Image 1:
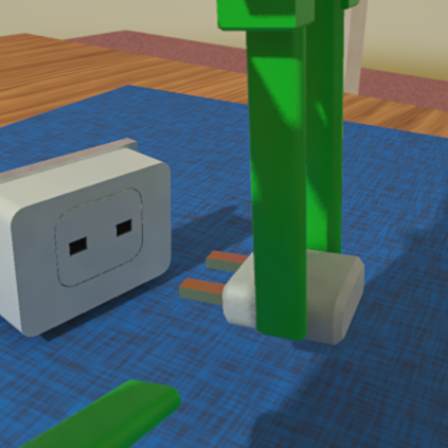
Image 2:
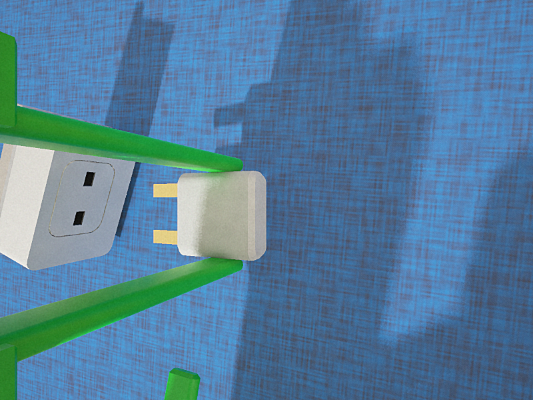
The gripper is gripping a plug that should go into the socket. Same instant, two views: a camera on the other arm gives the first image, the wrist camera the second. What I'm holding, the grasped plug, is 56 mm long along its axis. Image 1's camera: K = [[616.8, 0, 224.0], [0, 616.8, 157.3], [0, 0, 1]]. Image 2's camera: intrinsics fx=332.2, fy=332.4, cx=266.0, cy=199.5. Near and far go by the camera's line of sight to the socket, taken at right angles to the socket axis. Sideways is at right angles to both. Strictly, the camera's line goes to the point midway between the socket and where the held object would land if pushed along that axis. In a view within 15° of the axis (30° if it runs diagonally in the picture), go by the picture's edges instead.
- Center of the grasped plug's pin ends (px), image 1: [196, 272]
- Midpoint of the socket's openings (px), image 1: [101, 236]
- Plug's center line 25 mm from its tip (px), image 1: [262, 283]
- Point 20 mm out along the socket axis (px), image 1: [134, 254]
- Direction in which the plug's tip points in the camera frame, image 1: [-0.92, -0.08, 0.39]
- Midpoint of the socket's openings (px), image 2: [84, 198]
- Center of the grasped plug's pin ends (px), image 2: [155, 213]
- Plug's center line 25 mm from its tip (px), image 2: [198, 214]
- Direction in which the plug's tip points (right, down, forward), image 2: [-0.92, 0.00, 0.40]
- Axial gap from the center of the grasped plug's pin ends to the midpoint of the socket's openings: 44.4 mm
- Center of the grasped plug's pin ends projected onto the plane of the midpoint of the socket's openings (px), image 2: [88, 184]
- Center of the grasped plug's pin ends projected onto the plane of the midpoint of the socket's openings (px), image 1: [118, 230]
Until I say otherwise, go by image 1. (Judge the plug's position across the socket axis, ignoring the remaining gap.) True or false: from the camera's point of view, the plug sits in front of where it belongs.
False
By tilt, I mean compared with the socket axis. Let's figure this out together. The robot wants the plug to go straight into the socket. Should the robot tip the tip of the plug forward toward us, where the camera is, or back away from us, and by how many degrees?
Back away from us, 12 degrees.
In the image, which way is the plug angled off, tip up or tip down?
Tip down
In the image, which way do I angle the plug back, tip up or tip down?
Tip up
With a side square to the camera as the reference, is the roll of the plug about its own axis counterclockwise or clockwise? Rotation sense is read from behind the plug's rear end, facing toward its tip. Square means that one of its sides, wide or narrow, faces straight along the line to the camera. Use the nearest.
Counterclockwise
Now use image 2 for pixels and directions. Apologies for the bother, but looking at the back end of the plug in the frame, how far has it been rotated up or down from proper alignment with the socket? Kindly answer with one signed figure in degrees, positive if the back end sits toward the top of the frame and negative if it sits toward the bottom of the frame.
+17°
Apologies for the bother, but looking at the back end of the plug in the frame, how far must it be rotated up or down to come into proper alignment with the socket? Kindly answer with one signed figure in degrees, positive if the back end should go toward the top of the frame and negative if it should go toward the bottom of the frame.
-17°
